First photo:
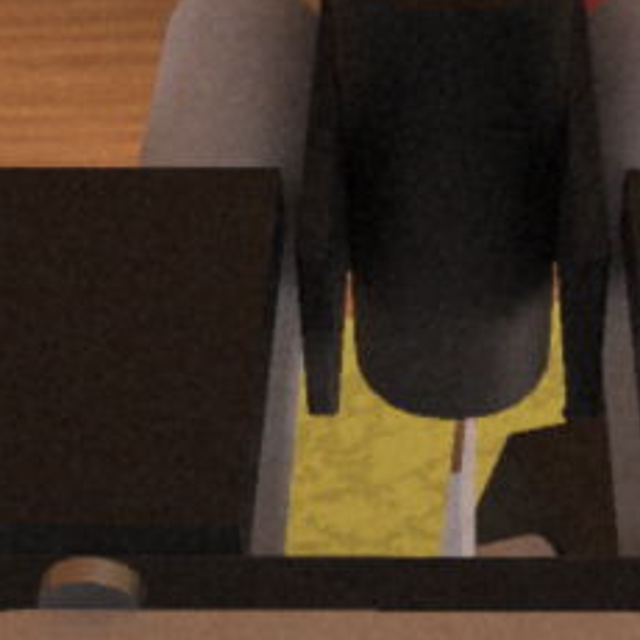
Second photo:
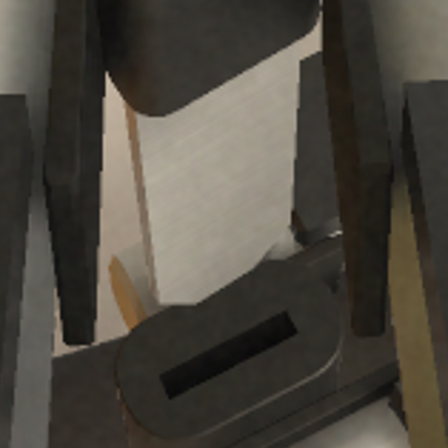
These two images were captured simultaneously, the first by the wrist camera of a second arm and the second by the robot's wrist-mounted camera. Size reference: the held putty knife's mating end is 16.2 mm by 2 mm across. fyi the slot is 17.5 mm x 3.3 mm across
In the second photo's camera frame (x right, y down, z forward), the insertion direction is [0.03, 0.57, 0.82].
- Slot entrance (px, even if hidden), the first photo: [461, 268]
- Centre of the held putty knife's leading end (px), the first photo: [458, 438]
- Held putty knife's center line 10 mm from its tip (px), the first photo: [458, 498]
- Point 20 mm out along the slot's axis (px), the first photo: [460, 411]
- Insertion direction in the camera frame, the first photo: [0.00, -0.79, -0.62]
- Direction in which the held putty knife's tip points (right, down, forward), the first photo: [0.00, -0.79, -0.62]
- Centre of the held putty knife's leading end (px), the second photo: [221, 282]
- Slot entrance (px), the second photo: [228, 354]
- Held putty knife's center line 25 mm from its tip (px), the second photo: [218, 191]
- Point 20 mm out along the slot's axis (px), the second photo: [227, 297]
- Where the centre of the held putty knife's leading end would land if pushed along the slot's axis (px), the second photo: [224, 355]
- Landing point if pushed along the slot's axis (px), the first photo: [459, 264]
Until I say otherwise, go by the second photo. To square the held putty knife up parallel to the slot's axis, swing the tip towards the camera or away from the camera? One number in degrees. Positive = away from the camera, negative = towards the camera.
0
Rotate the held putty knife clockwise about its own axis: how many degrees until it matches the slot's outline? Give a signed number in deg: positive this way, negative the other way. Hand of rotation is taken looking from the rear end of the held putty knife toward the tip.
5
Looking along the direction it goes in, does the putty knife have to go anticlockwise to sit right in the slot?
No
